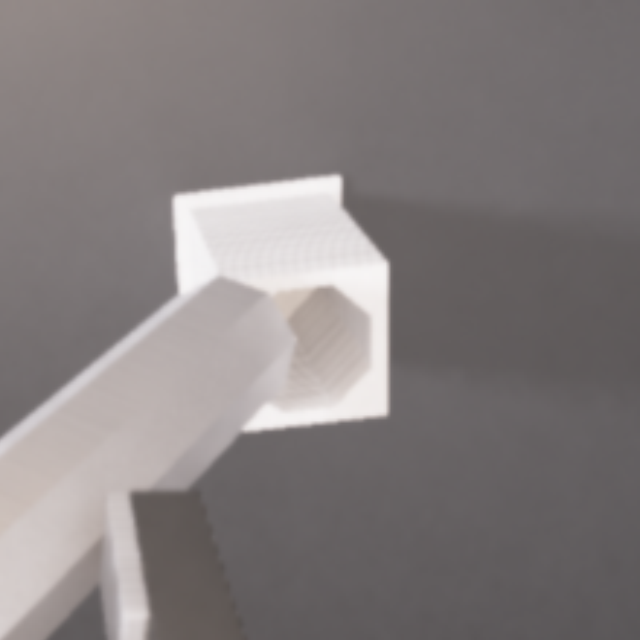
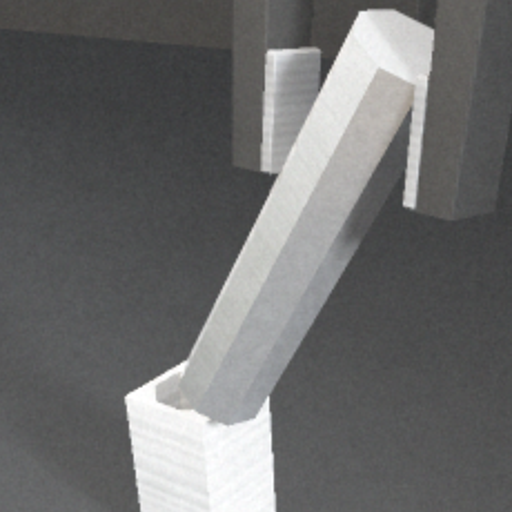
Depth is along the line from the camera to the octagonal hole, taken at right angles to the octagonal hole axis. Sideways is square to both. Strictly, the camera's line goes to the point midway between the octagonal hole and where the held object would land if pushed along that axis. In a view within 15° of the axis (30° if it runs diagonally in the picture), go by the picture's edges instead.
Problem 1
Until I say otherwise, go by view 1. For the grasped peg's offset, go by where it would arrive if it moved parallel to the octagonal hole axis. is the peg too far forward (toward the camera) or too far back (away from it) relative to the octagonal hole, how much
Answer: too far forward, 8.4 mm

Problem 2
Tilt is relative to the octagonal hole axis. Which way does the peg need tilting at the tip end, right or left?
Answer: Left

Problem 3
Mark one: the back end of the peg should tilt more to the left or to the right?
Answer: right

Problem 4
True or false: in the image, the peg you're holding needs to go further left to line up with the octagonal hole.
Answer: False
